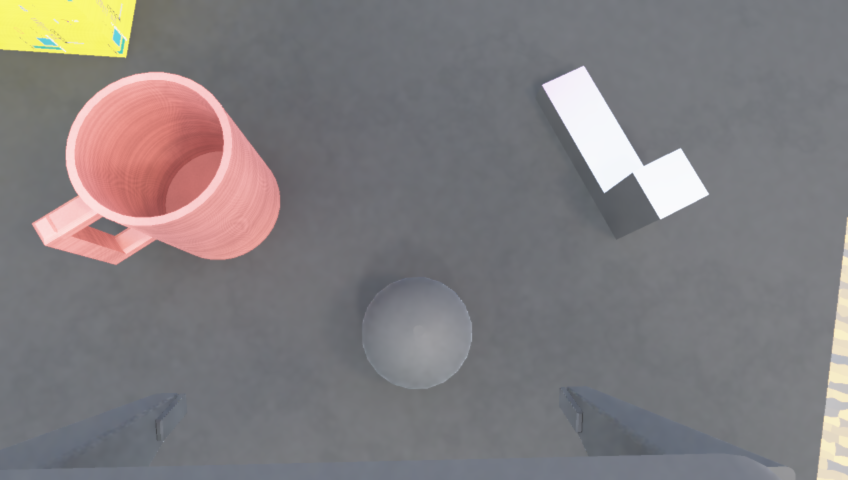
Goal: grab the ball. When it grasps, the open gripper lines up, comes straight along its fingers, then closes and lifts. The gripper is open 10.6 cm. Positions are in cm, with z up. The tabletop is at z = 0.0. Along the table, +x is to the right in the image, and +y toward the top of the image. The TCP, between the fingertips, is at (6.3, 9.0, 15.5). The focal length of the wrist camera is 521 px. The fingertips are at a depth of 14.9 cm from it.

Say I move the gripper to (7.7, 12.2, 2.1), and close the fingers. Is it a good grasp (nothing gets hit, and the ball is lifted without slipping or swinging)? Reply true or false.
true

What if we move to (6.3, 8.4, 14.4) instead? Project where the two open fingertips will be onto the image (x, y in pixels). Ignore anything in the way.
(199, 421) and (549, 415)

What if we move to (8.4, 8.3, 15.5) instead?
(261, 429) and (632, 422)

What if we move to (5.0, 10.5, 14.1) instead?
(167, 347) and (504, 343)

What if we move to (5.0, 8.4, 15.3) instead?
(142, 427) and (515, 419)

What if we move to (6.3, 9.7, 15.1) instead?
(194, 376) and (553, 370)

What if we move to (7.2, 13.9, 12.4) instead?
(259, 252) and (551, 250)

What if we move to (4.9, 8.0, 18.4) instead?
(68, 467) and (541, 456)
